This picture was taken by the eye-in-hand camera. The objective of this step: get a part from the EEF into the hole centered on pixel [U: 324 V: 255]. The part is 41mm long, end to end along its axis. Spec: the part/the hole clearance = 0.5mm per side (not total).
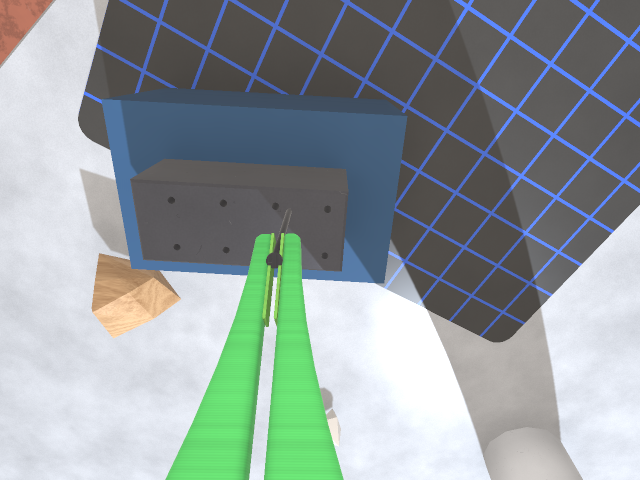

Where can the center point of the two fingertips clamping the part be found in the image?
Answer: (279, 238)

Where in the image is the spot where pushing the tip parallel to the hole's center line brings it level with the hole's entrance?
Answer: (292, 200)

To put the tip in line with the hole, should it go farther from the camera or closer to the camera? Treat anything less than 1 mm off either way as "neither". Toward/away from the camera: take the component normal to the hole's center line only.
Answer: Farther

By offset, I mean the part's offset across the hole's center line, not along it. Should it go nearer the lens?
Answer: No

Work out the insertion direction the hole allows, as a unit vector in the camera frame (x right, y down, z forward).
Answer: [0.03, -0.42, 0.91]

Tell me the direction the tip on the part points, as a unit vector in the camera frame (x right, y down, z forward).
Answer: [0.03, -0.42, 0.91]

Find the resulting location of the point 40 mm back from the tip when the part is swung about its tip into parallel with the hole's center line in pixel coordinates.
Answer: (274, 259)
